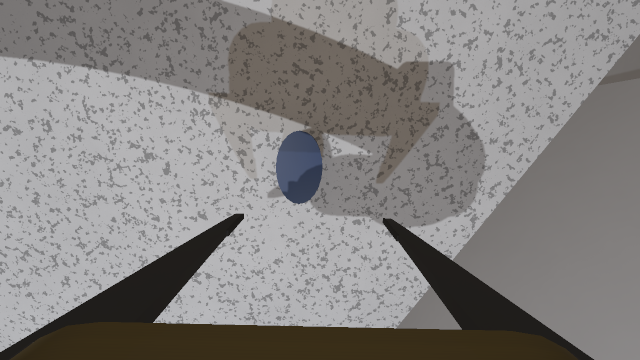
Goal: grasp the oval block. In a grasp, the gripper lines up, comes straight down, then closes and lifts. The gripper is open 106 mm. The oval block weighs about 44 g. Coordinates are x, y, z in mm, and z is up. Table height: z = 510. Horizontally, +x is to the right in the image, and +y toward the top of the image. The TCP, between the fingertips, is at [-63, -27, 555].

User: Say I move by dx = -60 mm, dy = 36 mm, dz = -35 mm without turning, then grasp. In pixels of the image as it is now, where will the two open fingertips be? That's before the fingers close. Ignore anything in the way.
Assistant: [185, 162] and [305, 167]

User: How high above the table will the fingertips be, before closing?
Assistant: 10 mm

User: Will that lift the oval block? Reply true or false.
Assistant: false

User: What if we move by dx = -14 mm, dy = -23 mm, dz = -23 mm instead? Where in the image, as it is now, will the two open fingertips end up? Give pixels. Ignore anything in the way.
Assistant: [238, 230] and [357, 234]

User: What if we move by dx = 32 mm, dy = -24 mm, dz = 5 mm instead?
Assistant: [286, 247] and [423, 252]

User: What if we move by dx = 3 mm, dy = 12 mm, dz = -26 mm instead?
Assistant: [256, 192] and [377, 196]

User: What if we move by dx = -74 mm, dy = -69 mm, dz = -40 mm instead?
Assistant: [187, 266] and [294, 269]

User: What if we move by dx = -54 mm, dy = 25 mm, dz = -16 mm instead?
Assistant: [181, 179] and [313, 183]

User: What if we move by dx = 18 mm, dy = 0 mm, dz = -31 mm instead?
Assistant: [275, 203] and [392, 207]
